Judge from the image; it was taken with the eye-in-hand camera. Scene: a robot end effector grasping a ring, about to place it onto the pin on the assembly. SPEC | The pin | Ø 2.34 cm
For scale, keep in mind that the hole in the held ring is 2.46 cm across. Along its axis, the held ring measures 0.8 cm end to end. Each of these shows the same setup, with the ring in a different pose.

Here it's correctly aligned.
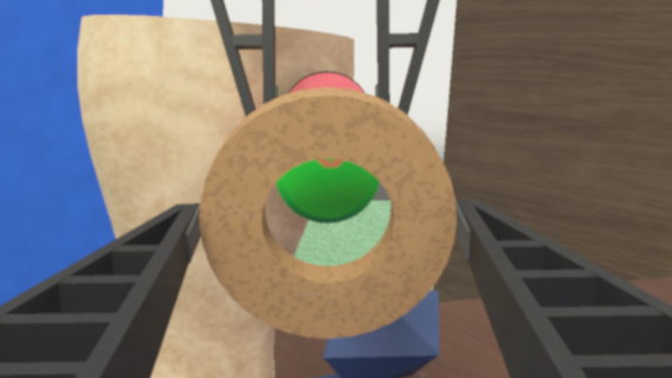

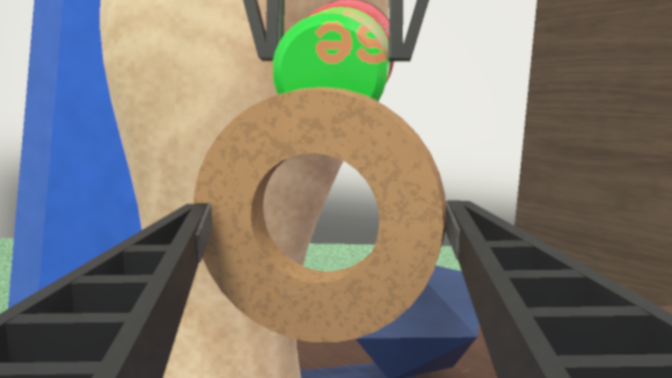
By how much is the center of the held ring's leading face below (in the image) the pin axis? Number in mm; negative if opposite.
+25.7

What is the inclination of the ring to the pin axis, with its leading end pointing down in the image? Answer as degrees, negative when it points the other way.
+4

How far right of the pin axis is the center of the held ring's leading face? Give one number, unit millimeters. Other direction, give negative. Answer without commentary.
-0.1
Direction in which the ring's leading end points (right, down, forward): [0.21, -0.13, 0.97]

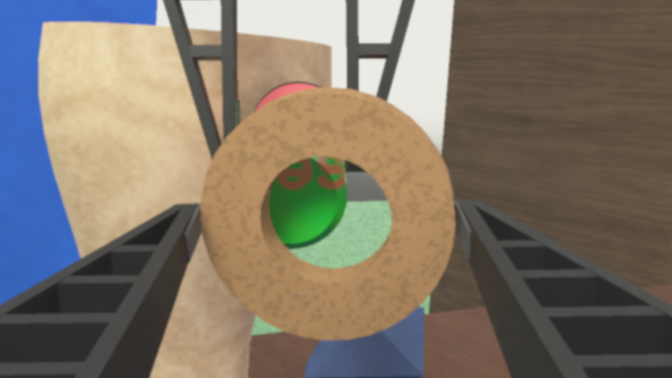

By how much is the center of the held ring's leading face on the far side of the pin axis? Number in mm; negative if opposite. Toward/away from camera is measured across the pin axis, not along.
-0.6

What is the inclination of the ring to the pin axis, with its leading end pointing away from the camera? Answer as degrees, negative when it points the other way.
+3

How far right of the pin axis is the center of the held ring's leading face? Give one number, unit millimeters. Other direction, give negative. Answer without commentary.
+8.2
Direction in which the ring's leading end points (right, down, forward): [0.13, -0.21, 0.97]

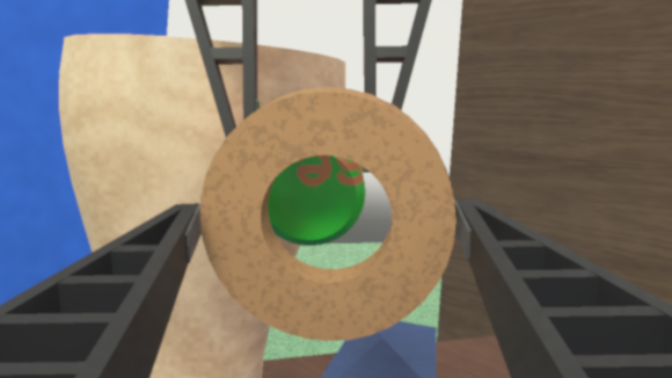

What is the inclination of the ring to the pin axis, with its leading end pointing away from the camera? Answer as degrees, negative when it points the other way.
+1

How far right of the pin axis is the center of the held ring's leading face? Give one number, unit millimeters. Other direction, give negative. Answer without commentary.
+4.3
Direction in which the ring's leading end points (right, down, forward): [0.09, -0.18, 0.98]

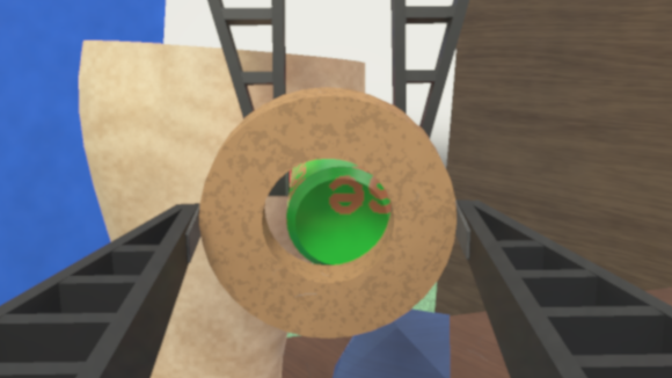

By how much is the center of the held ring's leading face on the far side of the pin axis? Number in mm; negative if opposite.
-7.0

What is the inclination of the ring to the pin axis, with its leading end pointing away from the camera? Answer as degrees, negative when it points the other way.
0

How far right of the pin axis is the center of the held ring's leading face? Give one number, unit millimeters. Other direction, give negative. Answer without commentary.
-2.7
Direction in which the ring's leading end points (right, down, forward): [-0.01, -0.27, 0.96]

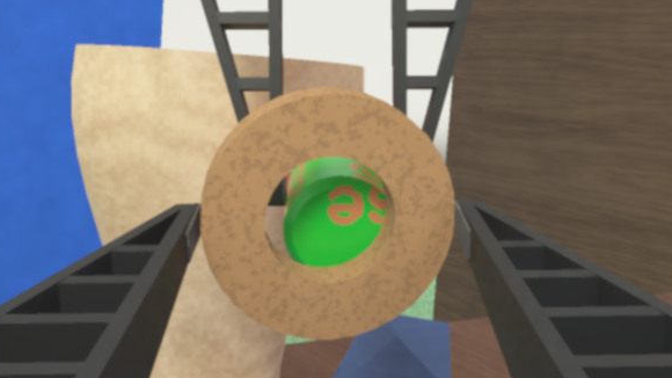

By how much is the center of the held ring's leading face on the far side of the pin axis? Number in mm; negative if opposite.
-6.9

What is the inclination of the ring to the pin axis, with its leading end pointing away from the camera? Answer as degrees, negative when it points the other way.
+2

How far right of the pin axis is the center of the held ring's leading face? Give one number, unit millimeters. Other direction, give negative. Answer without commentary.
-3.0
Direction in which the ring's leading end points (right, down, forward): [-0.15, -0.23, 0.96]

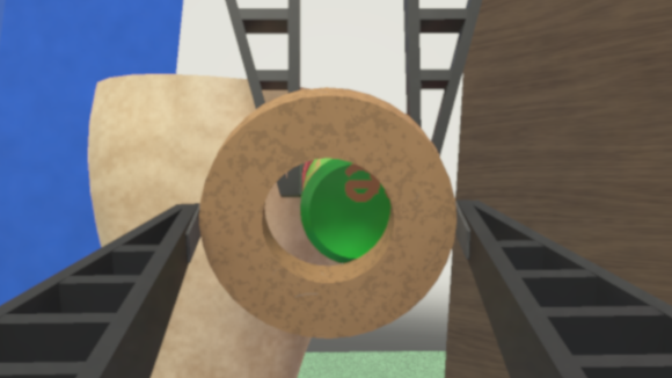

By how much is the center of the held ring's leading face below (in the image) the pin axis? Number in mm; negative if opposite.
-1.8

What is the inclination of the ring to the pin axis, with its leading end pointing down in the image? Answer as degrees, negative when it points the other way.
-10

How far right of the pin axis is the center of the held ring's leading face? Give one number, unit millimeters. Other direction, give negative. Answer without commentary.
-6.0
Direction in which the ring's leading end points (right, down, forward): [-0.01, -0.26, 0.96]

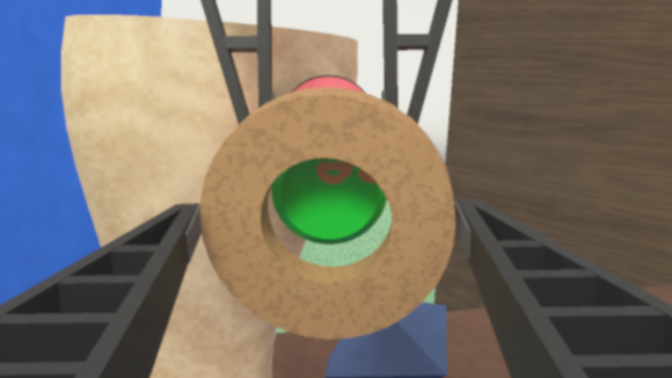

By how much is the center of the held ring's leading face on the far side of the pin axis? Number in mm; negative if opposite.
+2.1

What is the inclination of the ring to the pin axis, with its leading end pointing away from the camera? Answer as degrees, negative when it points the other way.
+1

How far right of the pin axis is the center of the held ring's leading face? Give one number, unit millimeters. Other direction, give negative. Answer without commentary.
0.0
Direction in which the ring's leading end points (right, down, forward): [0.10, -0.25, 0.96]
